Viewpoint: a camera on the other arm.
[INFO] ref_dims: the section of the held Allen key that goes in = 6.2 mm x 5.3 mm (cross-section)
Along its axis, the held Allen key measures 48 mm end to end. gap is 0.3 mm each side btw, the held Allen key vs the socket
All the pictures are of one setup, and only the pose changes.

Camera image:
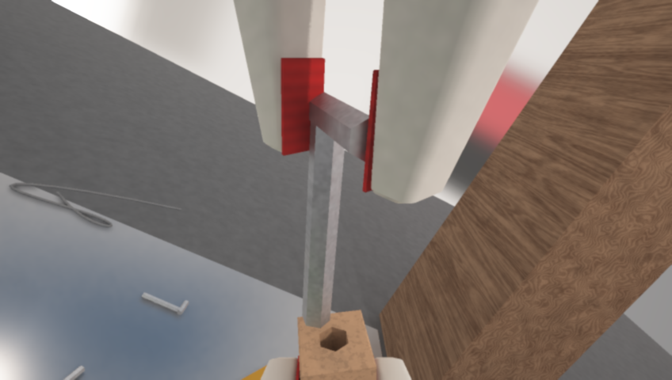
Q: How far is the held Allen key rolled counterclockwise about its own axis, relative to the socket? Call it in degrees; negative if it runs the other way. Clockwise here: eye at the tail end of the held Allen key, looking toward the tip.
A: 13
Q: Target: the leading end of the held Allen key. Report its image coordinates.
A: [315, 319]
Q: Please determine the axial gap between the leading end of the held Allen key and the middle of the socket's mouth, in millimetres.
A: 3.6

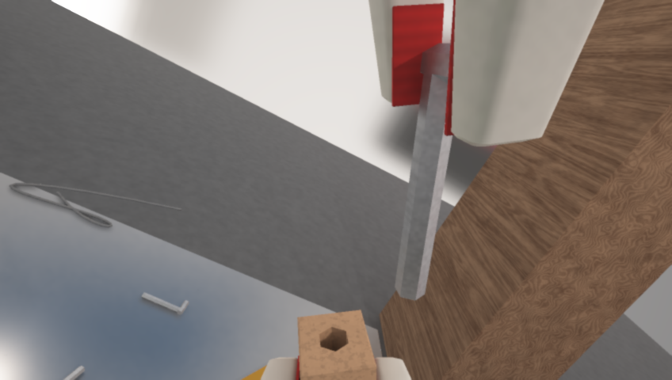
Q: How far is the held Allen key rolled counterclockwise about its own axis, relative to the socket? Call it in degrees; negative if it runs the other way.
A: 4
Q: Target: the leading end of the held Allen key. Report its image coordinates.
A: [409, 292]
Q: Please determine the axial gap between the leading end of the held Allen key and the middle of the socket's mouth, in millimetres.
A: 10.9

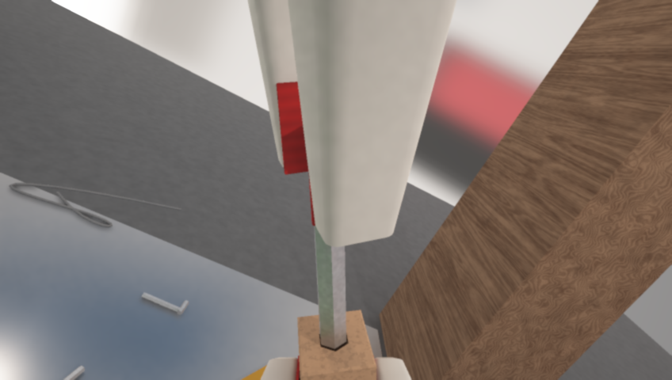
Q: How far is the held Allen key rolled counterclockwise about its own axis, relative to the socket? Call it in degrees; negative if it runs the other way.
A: 0
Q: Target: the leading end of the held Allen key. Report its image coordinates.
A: [332, 338]
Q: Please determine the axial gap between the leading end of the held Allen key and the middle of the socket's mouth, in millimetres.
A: 0.2

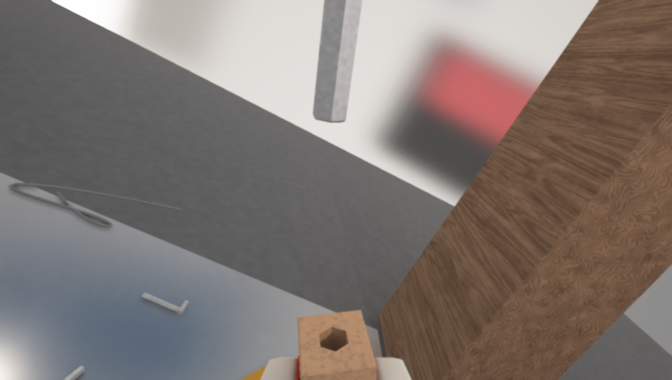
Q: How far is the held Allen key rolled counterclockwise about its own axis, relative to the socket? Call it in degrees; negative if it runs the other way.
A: 0
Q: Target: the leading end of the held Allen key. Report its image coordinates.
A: [328, 119]
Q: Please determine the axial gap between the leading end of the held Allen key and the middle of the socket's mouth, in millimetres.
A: 47.0

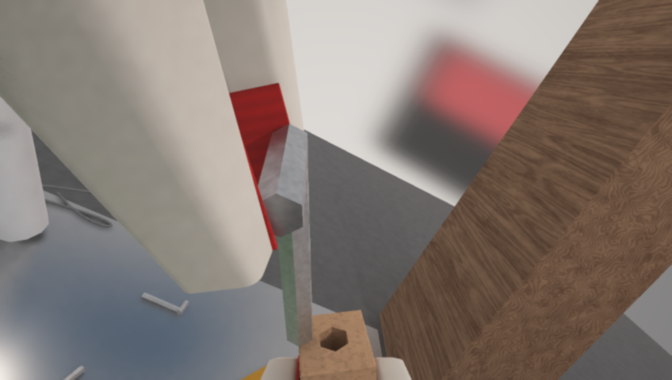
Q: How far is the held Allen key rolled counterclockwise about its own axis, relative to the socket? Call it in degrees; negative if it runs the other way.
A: -6
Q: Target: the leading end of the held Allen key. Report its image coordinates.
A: [300, 334]
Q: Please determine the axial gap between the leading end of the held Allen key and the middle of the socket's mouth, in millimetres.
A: 0.6

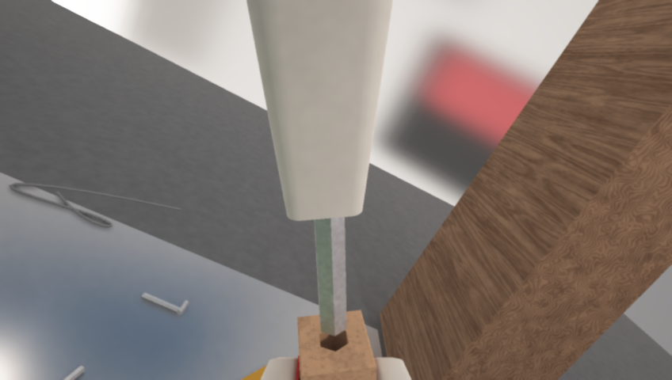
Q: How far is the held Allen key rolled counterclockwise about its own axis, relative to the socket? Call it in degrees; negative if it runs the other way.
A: 0
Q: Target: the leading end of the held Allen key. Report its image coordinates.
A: [333, 326]
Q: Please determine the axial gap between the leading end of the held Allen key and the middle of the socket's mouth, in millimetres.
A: 3.5

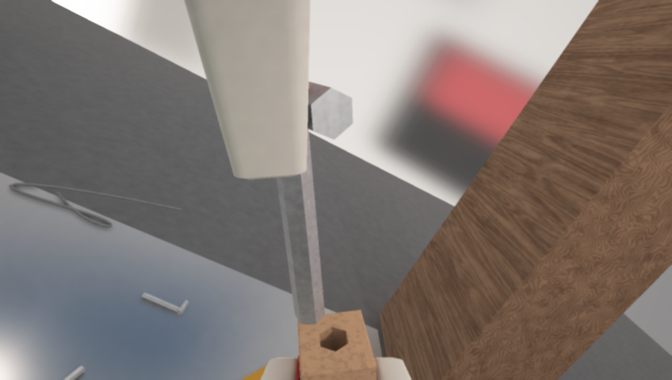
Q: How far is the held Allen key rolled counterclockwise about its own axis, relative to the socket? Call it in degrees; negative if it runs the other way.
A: 20
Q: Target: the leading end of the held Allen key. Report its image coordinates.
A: [310, 315]
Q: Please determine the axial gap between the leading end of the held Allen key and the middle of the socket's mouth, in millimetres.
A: 7.2

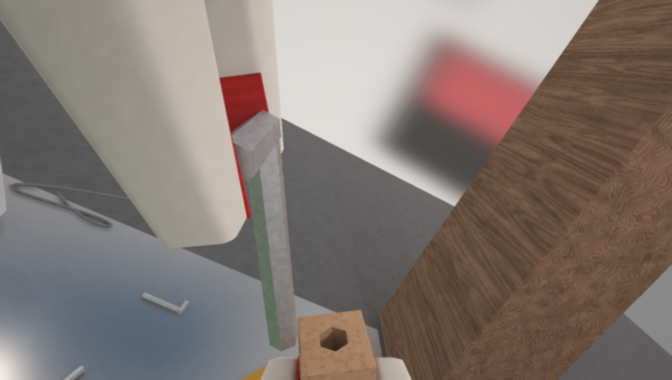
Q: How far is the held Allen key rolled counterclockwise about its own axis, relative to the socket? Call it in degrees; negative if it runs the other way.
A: -10
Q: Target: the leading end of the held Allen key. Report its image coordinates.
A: [284, 340]
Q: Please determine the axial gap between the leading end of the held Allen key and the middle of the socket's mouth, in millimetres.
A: 1.4
